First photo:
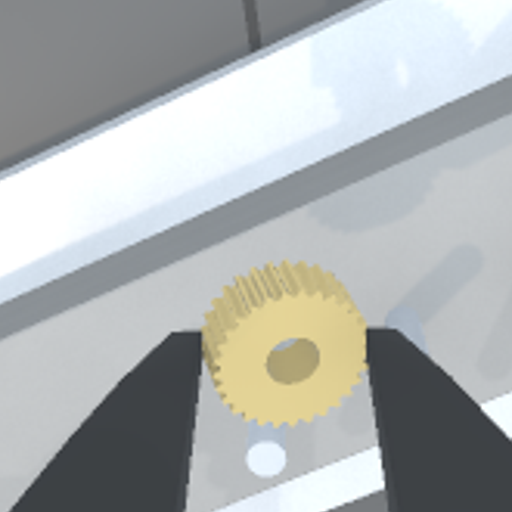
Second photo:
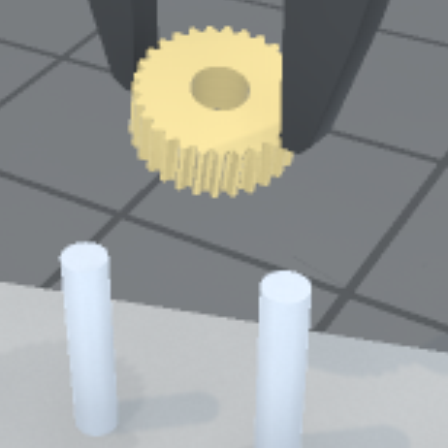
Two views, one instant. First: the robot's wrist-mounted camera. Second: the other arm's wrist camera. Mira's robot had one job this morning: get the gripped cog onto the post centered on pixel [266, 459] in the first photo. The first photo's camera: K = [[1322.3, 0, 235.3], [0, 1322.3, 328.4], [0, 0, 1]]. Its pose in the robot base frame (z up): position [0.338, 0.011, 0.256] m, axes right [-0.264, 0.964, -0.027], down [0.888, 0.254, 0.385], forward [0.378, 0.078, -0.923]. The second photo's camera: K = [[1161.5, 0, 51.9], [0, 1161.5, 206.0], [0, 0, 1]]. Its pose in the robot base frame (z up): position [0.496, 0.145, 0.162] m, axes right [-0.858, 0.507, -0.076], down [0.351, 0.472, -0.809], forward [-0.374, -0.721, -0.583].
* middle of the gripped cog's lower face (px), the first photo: (277, 328)
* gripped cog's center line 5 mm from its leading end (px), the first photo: (286, 346)
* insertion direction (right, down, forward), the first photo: [0.03, -0.38, 0.92]
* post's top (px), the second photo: (84, 256)
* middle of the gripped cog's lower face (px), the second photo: (213, 130)
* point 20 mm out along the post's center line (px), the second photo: (74, 130)
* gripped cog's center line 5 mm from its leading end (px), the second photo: (217, 107)
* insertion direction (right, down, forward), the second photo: [0.08, 0.81, 0.58]
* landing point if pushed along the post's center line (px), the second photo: (213, 173)
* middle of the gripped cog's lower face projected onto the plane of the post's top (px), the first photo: (277, 310)
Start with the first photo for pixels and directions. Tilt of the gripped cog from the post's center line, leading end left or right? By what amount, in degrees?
15 degrees left
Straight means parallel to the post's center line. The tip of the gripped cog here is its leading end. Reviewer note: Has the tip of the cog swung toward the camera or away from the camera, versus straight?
The tip has swung 11° toward the camera.
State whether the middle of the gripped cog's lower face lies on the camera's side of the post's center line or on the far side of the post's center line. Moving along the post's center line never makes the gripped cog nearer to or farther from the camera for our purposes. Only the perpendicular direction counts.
camera's side
